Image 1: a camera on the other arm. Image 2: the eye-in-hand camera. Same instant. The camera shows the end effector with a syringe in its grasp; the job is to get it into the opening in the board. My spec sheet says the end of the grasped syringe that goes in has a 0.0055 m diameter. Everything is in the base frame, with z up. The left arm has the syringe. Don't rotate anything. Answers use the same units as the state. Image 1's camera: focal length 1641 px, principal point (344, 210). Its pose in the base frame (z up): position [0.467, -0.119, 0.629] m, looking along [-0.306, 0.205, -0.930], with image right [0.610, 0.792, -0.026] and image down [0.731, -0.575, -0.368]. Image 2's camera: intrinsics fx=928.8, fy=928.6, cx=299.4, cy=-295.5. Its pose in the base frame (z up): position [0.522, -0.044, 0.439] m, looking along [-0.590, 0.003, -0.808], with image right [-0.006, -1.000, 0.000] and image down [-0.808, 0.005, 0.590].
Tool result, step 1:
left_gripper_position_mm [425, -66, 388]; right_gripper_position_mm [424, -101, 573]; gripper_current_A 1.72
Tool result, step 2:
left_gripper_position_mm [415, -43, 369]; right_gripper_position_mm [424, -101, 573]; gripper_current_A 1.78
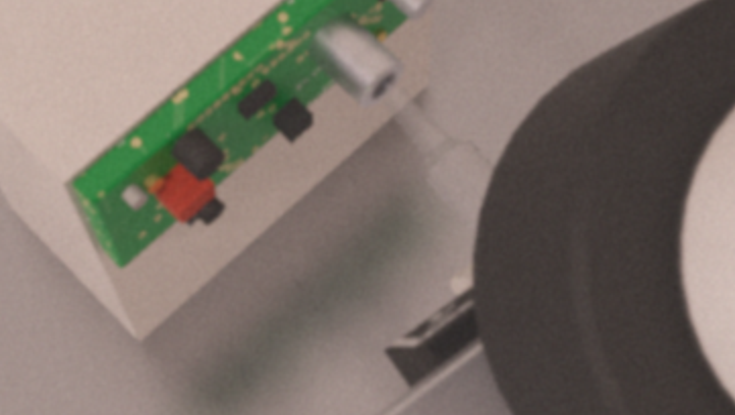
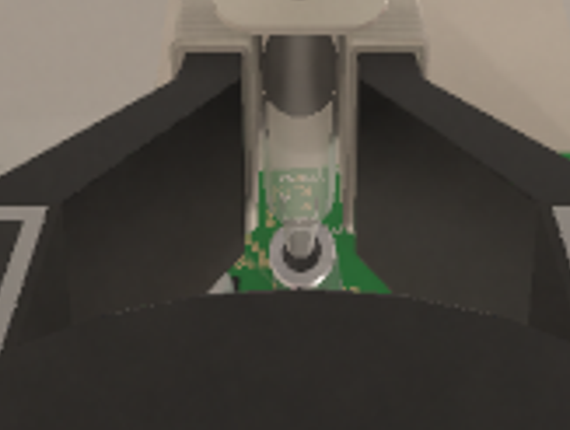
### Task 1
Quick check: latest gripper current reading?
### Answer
1.78 A
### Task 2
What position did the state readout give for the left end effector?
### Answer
[415, -43, 369]
